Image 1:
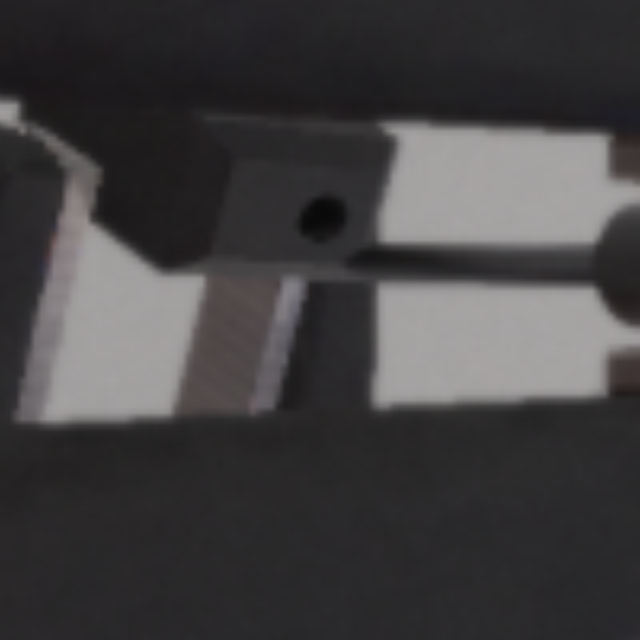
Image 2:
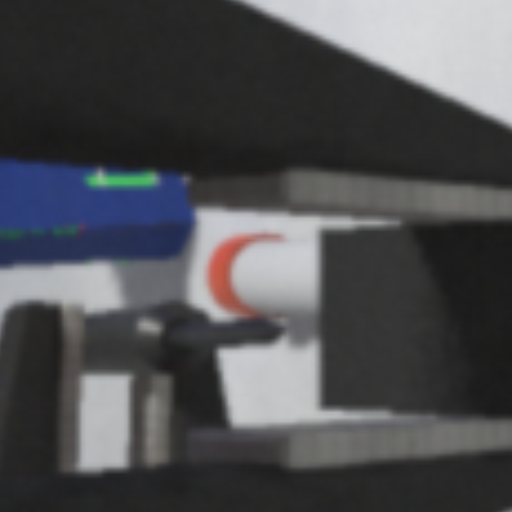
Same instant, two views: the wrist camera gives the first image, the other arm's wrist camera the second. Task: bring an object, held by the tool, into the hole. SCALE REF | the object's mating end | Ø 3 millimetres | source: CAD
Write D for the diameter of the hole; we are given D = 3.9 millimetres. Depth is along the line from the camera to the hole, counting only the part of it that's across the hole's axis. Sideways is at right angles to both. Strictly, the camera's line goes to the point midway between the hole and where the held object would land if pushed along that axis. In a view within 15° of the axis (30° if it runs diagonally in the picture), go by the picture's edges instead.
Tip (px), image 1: (342,264)
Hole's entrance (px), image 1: (323,219)
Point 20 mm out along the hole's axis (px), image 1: (466,315)
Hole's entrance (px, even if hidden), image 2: (352,297)
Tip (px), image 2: (284,329)
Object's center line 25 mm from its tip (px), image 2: (204,335)
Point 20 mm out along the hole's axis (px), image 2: (210,298)
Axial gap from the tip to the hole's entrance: 8.6 mm
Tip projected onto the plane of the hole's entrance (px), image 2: (347,329)
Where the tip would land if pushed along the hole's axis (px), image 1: (283,223)

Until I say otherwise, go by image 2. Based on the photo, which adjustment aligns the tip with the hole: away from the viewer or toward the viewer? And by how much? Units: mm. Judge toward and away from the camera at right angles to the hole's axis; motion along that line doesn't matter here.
0.6 mm away

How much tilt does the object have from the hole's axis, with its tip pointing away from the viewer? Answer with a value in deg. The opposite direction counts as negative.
-21
